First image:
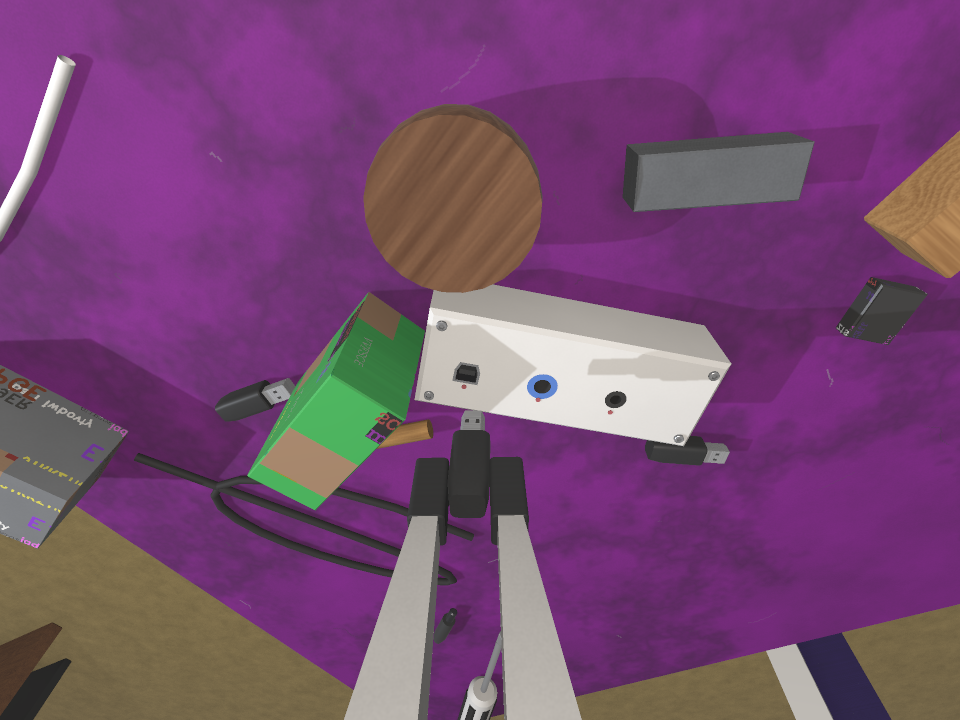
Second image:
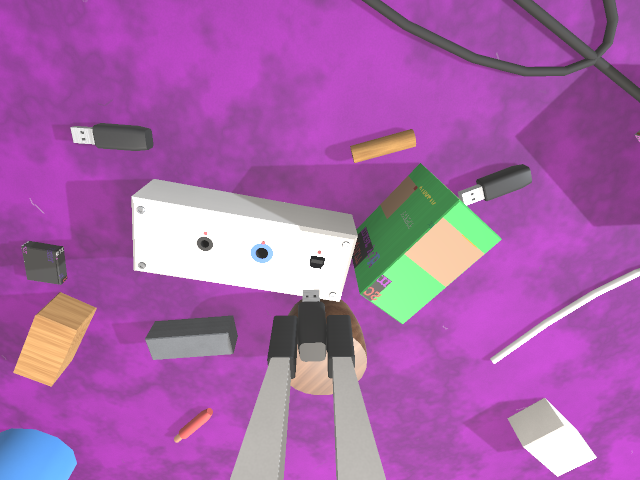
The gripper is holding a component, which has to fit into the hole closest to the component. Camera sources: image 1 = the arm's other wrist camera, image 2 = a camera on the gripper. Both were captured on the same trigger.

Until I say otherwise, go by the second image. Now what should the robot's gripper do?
Roll the component 12° clockwise, as seen from its rear end. Move the component 3.4 mm right and 1.7 mm to the near side. Then slide it straight in.
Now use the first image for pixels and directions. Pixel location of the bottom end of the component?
(473, 418)
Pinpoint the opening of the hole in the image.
(467, 373)
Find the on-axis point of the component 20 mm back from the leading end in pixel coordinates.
(470, 459)
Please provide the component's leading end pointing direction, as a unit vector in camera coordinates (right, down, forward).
[0.04, -0.55, 0.83]
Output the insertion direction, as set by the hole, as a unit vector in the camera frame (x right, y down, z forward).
[0.03, -0.55, 0.83]
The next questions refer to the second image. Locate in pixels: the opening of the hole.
(316, 262)
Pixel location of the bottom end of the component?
(311, 295)
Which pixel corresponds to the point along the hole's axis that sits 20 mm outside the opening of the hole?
(317, 282)
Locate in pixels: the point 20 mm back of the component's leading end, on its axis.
(311, 322)
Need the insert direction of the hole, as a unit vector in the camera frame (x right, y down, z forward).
[-0.02, -0.46, 0.89]
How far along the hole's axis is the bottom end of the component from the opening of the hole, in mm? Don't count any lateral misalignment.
29.4 mm
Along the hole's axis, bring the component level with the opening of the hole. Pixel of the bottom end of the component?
(310, 265)
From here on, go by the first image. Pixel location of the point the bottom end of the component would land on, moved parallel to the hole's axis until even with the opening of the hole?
(475, 369)
